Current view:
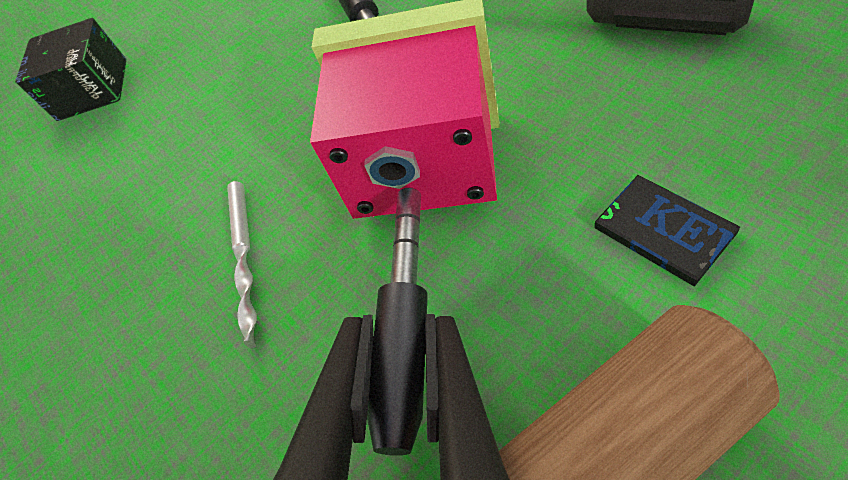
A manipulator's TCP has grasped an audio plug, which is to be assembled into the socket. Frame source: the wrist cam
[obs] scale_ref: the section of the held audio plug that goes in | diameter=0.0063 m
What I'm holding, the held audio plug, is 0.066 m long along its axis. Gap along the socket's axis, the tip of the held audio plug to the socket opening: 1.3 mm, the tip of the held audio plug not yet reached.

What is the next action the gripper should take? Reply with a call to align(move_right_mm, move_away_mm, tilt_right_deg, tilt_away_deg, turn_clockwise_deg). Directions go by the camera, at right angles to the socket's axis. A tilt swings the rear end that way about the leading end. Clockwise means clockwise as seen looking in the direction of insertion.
align(-4.6, -6.7, 2, -1, 0)
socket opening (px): (392, 171)
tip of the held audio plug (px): (409, 192)
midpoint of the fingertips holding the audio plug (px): (399, 329)
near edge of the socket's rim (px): (392, 162)
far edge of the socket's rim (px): (392, 180)
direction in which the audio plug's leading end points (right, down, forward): [0.04, -0.85, 0.53]
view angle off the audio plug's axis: 53 degrees
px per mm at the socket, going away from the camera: 2.5
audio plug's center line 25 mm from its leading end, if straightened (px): (408, 274)
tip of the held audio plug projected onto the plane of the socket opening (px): (409, 188)
